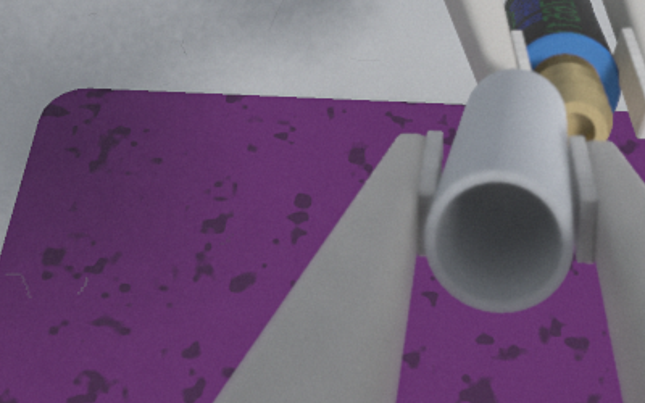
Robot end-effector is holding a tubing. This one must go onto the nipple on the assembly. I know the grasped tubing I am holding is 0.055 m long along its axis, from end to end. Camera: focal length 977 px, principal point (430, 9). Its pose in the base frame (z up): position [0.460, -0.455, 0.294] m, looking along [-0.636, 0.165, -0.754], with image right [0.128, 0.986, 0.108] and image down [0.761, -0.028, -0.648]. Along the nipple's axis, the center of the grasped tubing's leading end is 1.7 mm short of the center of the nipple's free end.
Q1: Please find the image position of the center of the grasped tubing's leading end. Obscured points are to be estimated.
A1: (515, 117)
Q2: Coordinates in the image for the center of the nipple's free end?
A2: (574, 132)
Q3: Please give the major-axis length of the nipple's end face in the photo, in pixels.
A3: 65 px
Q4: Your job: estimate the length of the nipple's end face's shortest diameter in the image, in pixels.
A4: 60 px
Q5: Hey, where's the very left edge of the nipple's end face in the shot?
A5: (542, 137)
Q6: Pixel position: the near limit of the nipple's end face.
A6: (570, 102)
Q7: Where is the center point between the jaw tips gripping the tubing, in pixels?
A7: (504, 162)
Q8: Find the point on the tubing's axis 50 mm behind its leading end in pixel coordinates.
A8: (500, 227)
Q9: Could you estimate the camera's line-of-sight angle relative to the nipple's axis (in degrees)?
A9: 22°
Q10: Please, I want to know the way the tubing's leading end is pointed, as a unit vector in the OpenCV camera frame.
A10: [0.12, -0.16, 0.98]
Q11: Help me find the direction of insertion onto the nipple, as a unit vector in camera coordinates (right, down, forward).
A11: [0.06, -0.25, 0.97]
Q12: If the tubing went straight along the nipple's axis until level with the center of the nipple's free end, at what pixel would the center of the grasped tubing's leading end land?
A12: (515, 113)
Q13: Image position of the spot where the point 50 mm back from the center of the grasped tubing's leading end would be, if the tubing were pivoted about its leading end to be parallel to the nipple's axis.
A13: (527, 263)
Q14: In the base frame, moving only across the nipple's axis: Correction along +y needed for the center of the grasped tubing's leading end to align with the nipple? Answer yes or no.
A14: yes
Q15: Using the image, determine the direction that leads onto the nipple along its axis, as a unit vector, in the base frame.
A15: [-0.80, 0.22, -0.56]
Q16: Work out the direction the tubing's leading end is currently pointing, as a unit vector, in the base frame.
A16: [-0.73, 0.29, -0.63]
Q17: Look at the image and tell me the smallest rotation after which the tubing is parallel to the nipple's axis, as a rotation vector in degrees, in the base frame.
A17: [-1, 5, 4]
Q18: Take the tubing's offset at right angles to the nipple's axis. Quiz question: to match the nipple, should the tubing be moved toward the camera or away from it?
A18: Away from it
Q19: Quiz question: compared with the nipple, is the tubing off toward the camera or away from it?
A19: Toward it
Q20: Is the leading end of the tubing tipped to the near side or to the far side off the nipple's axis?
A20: far side
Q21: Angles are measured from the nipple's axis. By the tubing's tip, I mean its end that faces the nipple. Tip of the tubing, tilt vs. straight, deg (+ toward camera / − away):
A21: -6°
